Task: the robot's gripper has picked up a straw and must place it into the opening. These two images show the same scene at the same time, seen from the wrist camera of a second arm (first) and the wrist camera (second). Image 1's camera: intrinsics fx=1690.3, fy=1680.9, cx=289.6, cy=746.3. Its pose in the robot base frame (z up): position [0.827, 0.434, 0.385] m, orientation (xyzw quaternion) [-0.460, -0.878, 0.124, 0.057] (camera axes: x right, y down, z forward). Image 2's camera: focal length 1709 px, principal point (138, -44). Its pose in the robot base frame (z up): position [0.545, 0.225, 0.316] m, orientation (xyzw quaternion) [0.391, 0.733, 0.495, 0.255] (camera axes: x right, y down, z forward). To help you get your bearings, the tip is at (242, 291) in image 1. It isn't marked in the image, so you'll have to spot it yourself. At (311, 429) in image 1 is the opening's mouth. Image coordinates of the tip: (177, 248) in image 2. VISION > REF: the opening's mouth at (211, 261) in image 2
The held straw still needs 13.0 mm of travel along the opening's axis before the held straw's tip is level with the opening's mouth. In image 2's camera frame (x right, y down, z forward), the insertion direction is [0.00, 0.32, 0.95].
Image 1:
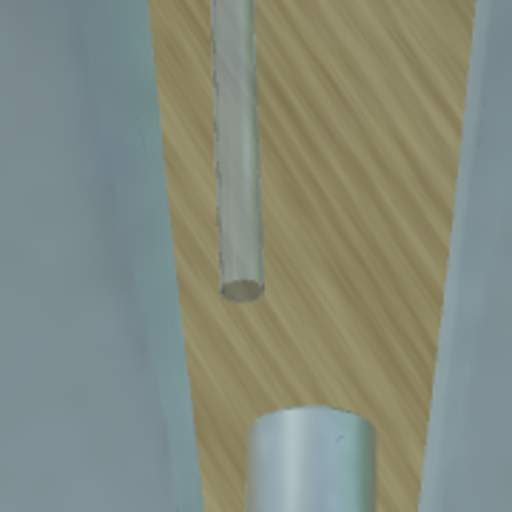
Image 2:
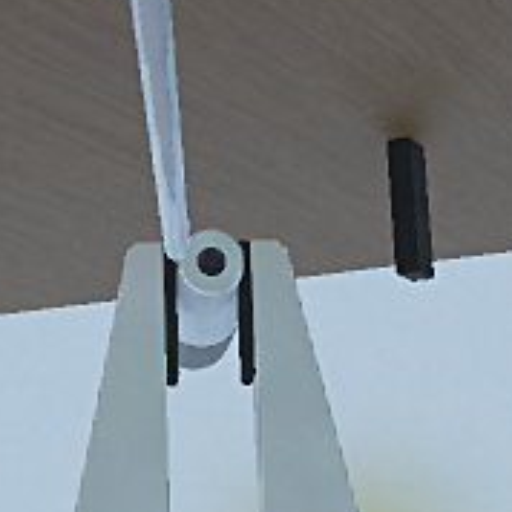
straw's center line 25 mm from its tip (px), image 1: (233, 50)
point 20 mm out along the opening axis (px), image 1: (311, 216)
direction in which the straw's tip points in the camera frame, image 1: [0.04, 0.96, -0.28]
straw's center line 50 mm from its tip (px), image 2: (168, 162)
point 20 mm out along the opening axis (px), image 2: (216, 242)
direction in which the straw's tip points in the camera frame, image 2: [0.05, 0.39, 0.92]
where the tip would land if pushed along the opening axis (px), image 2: (175, 260)
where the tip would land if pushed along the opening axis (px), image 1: (240, 431)
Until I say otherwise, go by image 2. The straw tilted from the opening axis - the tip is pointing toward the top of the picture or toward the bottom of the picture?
down
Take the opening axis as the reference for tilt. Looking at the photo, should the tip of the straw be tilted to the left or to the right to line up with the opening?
To the left.
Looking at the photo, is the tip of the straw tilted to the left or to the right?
To the right.
